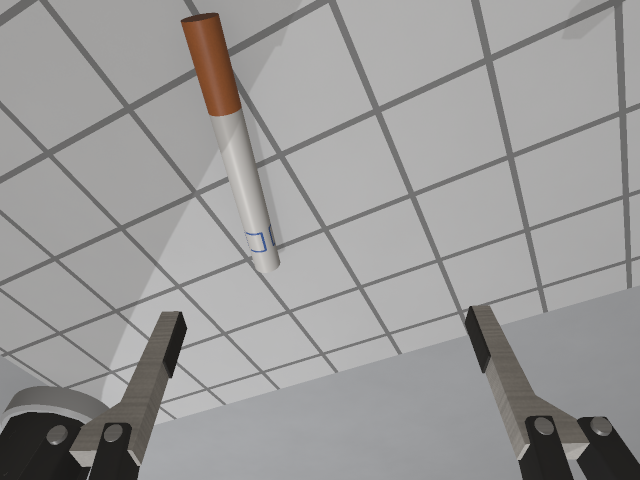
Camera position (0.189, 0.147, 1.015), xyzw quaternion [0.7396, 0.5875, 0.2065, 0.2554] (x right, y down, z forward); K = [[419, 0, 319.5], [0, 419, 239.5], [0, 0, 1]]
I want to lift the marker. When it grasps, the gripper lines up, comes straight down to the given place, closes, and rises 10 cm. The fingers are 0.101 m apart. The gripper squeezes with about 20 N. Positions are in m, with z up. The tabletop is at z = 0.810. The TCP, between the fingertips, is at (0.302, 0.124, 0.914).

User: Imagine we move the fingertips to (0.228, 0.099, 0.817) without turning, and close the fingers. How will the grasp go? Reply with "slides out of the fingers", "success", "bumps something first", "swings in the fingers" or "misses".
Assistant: success
